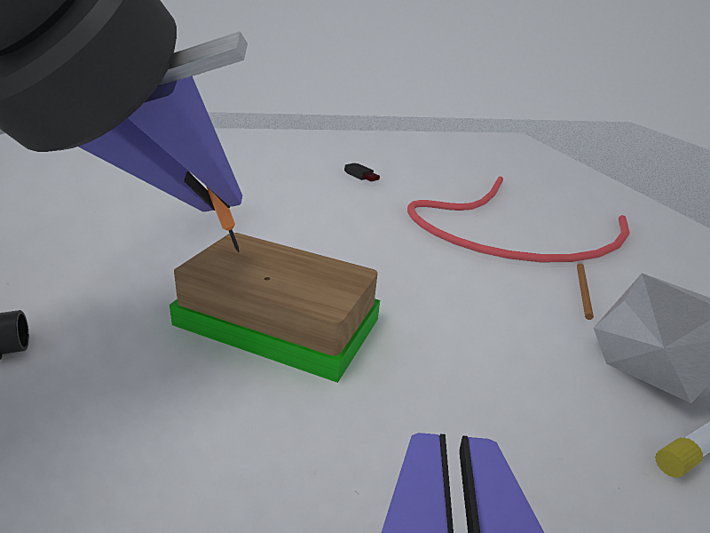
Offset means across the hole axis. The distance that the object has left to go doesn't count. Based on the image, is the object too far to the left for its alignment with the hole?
Yes
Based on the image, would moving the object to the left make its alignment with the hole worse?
Yes
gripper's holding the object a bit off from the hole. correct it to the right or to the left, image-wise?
to the right
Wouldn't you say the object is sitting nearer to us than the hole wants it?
No
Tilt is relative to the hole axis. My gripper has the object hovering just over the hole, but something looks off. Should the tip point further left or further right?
Further left.
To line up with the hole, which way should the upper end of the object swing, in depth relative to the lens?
Toward the lens
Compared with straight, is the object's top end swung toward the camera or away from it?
The top end is swung away from the camera.
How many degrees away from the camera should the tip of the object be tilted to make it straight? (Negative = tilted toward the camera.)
10°
